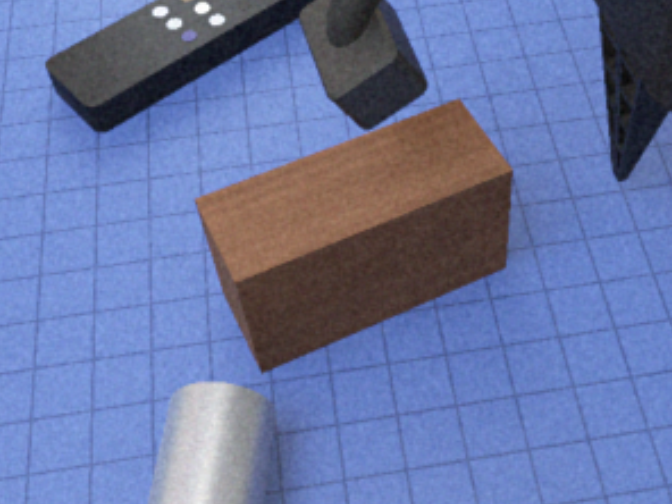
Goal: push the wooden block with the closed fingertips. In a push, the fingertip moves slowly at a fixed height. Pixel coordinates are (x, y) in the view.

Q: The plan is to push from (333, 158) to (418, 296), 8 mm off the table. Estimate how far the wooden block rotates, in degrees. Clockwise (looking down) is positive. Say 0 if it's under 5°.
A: 47
